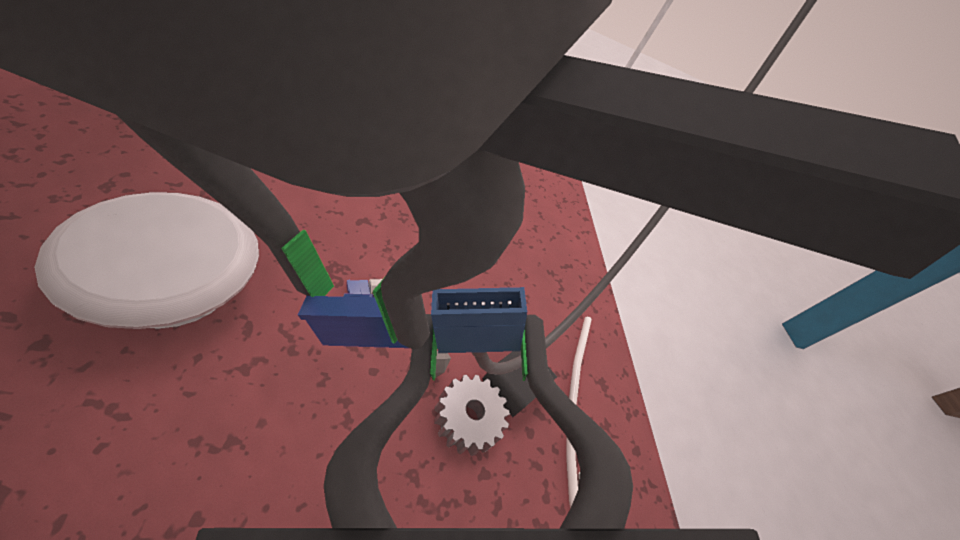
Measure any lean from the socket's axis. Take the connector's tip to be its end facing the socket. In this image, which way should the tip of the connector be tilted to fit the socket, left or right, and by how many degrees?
Left, 1.8 degrees
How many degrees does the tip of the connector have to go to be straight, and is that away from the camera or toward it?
3.3°, away from the camera
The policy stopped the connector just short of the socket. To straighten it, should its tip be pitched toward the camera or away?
Its tip should be pitched away from the camera.
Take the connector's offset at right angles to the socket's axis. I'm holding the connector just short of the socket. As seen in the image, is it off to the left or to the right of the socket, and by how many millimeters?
To the left, 30.6 mm
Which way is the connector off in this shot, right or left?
It's off to the left.
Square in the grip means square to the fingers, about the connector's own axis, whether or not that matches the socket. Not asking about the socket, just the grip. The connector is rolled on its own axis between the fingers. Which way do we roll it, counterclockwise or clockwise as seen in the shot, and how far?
Clockwise, 24.3°
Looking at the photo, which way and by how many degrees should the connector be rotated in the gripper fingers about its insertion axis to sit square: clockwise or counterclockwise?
clockwise, 24.3°
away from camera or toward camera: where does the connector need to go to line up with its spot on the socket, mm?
away from camera, 4.8 mm
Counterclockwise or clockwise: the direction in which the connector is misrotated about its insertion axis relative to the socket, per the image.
clockwise
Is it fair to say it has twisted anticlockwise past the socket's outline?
No
